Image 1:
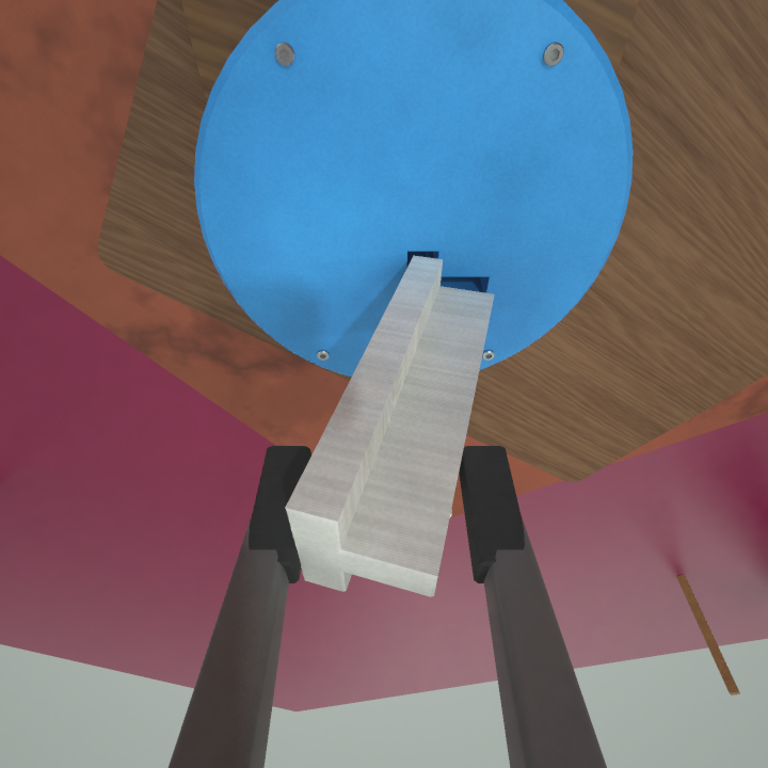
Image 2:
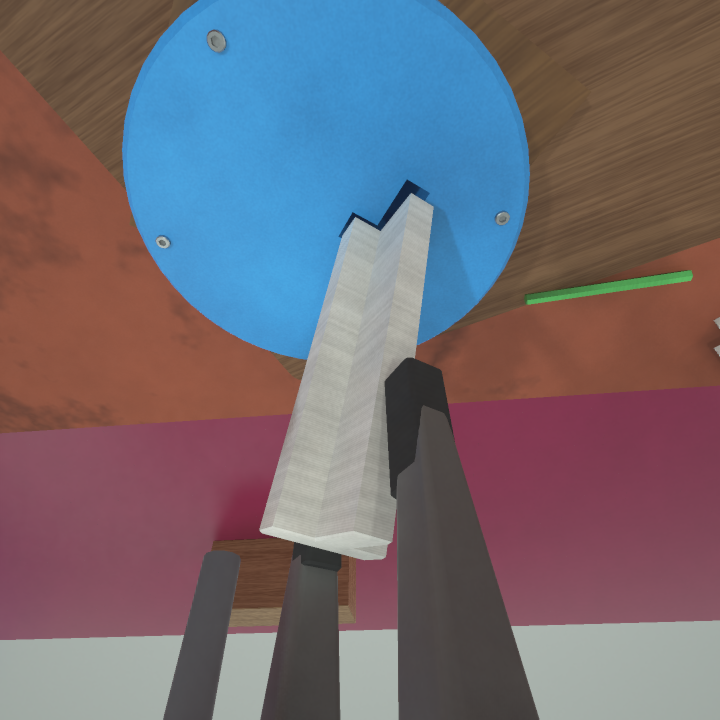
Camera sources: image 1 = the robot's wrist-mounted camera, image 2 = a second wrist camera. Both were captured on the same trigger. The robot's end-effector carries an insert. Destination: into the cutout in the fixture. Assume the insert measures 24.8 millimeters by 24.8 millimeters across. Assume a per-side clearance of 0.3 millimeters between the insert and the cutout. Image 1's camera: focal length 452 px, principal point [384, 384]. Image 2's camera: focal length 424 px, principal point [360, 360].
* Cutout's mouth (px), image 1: [446, 288]
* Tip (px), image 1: [451, 297]
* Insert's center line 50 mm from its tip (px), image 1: [414, 411]
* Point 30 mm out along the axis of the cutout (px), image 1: [457, 351]
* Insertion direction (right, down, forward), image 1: [0.00, -0.71, 0.71]
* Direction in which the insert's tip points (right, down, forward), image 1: [0.28, -0.65, 0.71]
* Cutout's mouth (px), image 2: [394, 222]
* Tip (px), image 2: [398, 227]
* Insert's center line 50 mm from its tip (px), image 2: [371, 371]
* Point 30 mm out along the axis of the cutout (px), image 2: [401, 278]
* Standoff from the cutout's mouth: 5 mm
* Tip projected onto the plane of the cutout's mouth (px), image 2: [396, 219]
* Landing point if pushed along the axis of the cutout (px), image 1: [449, 288]
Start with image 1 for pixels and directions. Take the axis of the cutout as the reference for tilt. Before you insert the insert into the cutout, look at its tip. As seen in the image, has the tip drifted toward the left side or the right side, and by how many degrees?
The right side, 14.9 degrees
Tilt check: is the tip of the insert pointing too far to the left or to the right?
right
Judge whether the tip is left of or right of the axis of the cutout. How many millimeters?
Right, 1 mm
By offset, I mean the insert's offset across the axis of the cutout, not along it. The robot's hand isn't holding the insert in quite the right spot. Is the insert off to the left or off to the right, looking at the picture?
It's off to the right.
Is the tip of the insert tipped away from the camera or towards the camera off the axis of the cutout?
Away
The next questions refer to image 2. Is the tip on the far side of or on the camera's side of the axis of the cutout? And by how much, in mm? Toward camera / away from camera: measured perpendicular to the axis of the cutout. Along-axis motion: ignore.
Camera's side, 1 mm
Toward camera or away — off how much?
1 mm toward the camera.
